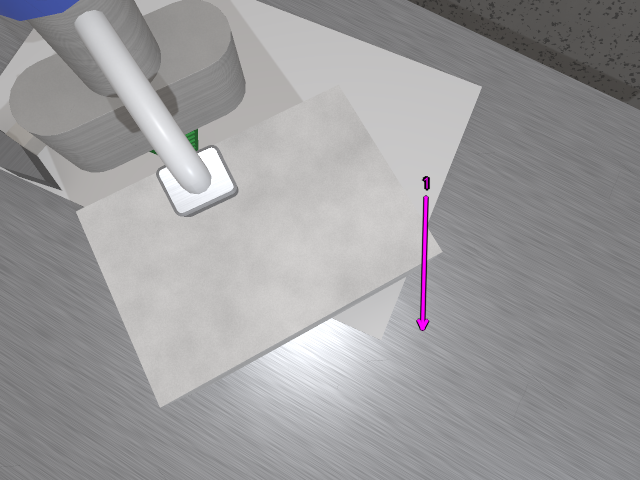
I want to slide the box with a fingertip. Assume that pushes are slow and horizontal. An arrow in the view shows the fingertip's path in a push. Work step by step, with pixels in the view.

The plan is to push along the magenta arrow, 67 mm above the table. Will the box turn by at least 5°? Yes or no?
Center of mass: (266, 246)
Path: (426, 197) to (422, 328)
Looking along the push, its line passes 113 mm left of the center of mass.
Pushing on the left turns it clockwise.
Answer: Yes
